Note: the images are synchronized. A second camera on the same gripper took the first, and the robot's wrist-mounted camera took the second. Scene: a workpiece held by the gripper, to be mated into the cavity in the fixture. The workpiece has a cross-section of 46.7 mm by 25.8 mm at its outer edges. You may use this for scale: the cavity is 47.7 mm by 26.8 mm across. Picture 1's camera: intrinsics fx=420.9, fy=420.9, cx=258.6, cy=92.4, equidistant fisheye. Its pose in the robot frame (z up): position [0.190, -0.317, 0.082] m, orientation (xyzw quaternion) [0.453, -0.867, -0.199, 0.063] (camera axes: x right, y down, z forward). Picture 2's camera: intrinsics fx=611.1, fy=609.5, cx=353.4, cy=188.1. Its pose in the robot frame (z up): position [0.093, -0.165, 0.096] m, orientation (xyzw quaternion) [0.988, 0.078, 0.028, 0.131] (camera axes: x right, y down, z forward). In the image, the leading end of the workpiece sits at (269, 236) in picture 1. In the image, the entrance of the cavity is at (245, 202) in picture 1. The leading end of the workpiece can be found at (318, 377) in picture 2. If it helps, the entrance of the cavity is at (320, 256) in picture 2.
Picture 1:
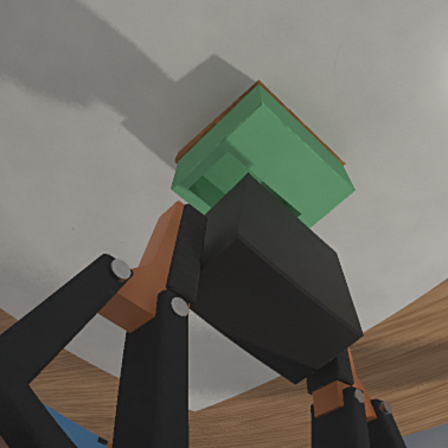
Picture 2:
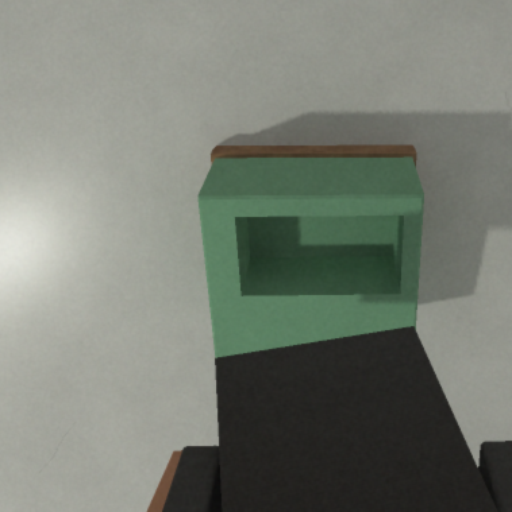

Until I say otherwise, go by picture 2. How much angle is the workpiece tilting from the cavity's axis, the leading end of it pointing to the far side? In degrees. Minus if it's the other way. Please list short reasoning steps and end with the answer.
If it were straight, the workpiece would be seen about 42° from end-on
It's seen about 48° from end-on
Its tail end leans 48 - 42 = 6° to the far side, so its leading end points to the near side
Final answer: -6
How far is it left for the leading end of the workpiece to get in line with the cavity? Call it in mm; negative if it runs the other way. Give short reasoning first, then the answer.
Leading end at (318, 377), cavity at (320, 256)
Gap along the axis ≈ 37.7 mm
Pushed straight in, it lands at (320, 289)
Its miss has a component of 1.2 px right
Scale that way ≈ 3.39 px/mm
Offset = 1.2 / 3.39 = 0.4 mm
Final answer: 0.4
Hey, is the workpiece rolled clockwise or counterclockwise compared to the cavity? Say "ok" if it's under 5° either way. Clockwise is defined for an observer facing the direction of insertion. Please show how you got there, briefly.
Across its leading end, its midline runs from (223, 394) to (407, 362)
Matched to the cavity, that would run from (223, 393) to (407, 363)
So it's rolled about 1° counterclockwise
Final answer: ok
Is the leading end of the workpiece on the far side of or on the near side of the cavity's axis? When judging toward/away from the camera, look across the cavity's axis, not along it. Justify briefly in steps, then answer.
Picture 2: leading end at (318, 377), cavity at (320, 256)
Picture 1: leading end at (269, 236), cavity at (245, 202)
Let g be the gap along the axis, d the offset away from picture 2's camera, and s the offset to the right in picture 2
s ≈ 0.3 mm
In picture 2 it looks 29.3 mm out along the axis: 0.52 g + 0.86 d = 29.3
In picture 1 it looks 13.3 mm out along the axis: 0.53 g - 0.56 d - 0.63 s = 13.3
Solving: g = 37.5 mm, d = 11.4 mm
Final answer: far side
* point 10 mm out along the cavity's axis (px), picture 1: (246, 214)
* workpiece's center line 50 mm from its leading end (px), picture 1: (269, 311)
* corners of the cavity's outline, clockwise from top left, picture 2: (234, 216), (404, 215), (400, 294), (241, 296)
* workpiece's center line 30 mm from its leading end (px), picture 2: (344, 489)
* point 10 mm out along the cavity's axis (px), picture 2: (319, 275)
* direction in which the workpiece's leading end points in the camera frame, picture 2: [-0.23, -0.50, 0.84]
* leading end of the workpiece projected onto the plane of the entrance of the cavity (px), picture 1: (263, 187)
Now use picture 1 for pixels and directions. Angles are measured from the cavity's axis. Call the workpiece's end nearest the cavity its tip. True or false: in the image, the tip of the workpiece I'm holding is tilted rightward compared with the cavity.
True
